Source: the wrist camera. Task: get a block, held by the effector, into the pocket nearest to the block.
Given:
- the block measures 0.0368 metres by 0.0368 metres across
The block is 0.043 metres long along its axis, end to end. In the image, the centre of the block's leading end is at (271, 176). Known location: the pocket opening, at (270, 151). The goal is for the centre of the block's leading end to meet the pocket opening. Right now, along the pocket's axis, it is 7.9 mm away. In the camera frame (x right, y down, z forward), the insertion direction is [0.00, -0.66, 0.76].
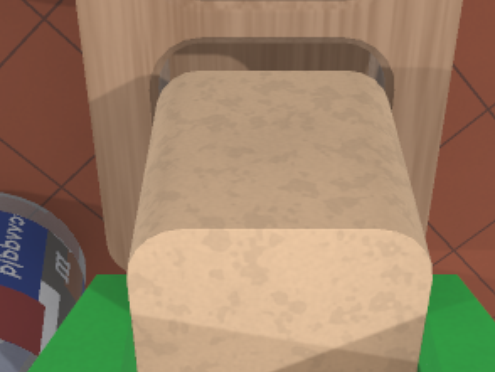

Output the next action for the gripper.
It's lined up and straight, so push it straight in.
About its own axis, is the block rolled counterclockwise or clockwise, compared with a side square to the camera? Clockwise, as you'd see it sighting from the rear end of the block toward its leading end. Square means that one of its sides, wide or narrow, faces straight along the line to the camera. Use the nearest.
Clockwise
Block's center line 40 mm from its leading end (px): (277, 332)
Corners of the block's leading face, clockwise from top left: (152, 70), (394, 70), (372, 266), (167, 266)
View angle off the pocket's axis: 29 degrees
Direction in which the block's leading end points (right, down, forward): [0.00, -0.66, 0.76]
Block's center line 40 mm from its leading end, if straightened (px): (277, 332)
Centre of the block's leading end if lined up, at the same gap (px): (271, 175)
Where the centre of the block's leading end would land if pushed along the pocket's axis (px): (270, 152)
